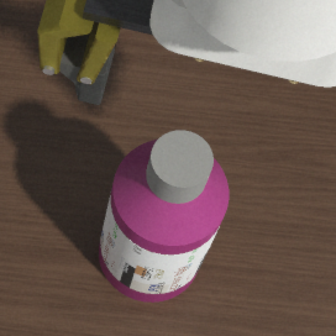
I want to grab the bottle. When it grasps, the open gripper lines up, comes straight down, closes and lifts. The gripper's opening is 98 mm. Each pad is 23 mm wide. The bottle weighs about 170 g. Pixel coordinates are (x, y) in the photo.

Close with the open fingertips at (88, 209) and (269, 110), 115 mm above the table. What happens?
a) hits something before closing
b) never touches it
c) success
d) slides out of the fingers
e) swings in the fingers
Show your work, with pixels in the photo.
Way in: clear.
The fingers overlap it by 11 mm from their tips.
Width at the pads: 27 mm
Once gripped, the pads press on it head-on.
Weight: about 170 g
Center of mass: (161, 218), 4 mm horizontally from the middle of where it's gripped
The pads can hold that.
Answer: c
